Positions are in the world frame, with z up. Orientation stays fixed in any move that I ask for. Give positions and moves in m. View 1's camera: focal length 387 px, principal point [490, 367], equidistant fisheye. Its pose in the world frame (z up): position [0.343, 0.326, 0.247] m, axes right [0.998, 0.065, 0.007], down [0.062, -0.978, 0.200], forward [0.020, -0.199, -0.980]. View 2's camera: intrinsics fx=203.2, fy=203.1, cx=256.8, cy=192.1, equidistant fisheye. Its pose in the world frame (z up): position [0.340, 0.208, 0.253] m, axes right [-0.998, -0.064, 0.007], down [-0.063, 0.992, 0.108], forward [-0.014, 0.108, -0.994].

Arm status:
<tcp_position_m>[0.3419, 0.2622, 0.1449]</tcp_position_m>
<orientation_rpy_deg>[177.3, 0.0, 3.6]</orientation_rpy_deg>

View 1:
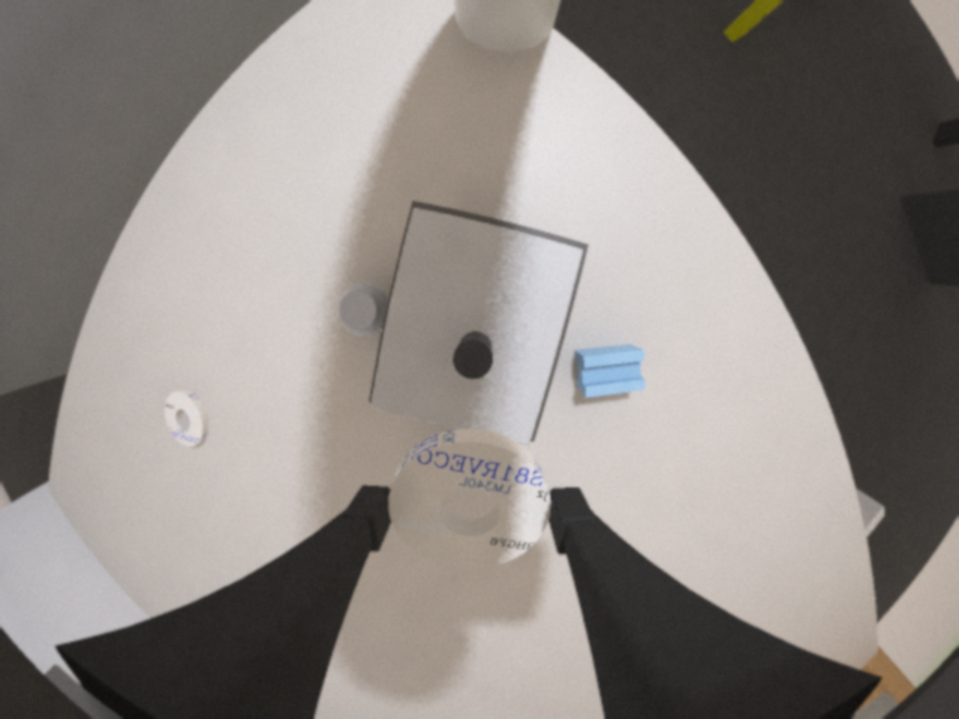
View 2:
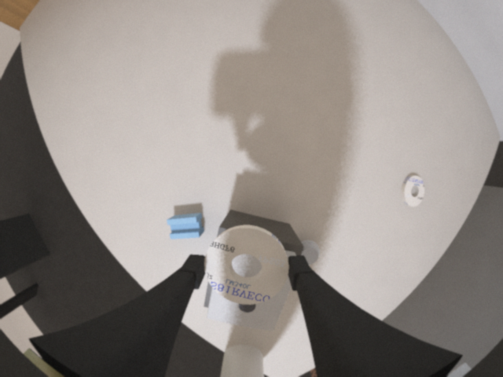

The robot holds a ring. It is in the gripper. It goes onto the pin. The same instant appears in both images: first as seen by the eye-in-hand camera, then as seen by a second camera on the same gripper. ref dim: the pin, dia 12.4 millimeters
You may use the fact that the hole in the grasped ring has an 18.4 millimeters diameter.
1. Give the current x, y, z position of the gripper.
[0.3419, 0.2622, 0.1449]
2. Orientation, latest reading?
[177.3, 0.0, 3.6]
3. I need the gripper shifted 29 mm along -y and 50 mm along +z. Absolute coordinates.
[0.3419, 0.2332, 0.1949]
